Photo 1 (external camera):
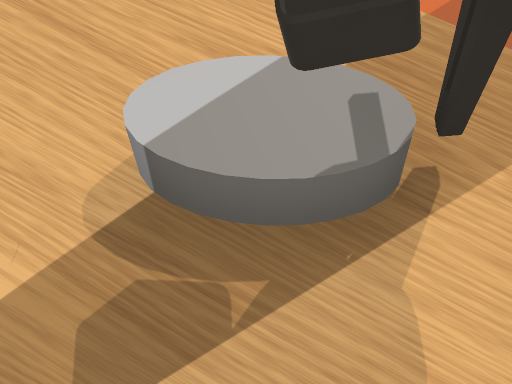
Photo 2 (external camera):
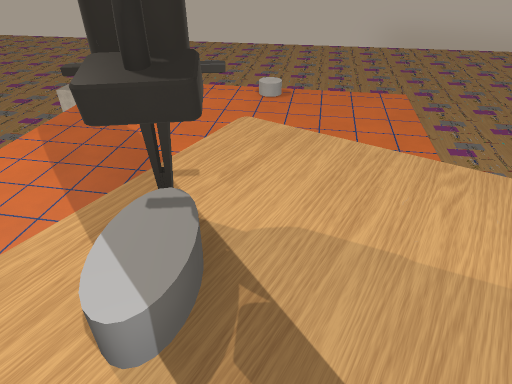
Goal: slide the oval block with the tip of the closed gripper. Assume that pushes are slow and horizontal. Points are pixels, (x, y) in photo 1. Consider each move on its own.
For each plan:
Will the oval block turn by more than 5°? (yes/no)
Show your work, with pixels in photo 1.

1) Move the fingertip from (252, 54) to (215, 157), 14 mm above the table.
Center of mass: (268, 140)
Looking along the push, its line passes 21 mm right of the center of mass.
Pushing on the right turns it counterclockwise.
Answer: yes

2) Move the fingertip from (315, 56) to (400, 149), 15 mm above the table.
Center of mass: (268, 140)
Looking along the push, its line passes 46 mm left of the center of mass.
Pushing on the left turns it clockwise.
Answer: yes

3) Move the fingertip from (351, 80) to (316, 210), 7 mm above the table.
Center of mass: (268, 140)
Looking along the push, its line passes 27 mm left of the center of mass.
Pushing on the left turns it clockwise.
Answer: yes

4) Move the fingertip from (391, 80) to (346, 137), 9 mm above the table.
Center of mass: (268, 140)
Looking along the push, its line passes 23 mm left of the center of mass.
Pushing on the left turns it clockwise.
Answer: yes

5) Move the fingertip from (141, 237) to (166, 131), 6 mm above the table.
Center of mass: (268, 140)
Looking along the push, its line passes 48 mm left of the center of mass.
Pushing on the left turns it clockwise.
Answer: yes

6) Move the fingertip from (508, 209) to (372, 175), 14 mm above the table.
Center of mass: (268, 140)
The line of the push goes through the center of mass.
That leaves almost no lever to turn it.
Answer: no
